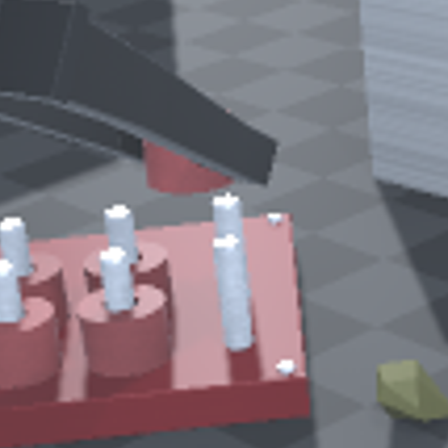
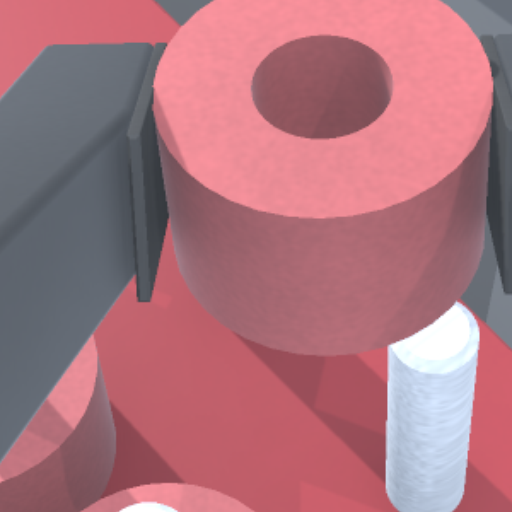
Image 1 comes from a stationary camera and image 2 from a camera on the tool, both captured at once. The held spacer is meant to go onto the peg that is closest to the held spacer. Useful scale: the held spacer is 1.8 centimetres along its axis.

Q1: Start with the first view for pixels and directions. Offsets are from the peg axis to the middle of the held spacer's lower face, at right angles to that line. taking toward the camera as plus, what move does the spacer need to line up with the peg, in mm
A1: +6 mm
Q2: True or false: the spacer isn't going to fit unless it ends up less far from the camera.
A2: True
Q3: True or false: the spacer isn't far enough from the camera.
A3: False
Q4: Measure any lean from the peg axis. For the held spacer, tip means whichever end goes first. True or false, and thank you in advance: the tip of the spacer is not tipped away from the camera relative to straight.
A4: True
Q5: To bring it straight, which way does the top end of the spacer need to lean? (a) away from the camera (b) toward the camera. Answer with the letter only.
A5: b
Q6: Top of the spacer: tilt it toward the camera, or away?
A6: Toward
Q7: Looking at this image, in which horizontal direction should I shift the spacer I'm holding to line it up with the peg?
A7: To the right.
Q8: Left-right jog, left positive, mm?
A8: -7 mm
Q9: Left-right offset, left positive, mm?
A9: 7 mm
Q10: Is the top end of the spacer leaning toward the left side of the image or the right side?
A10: Right side
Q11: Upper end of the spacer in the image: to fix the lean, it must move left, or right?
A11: left
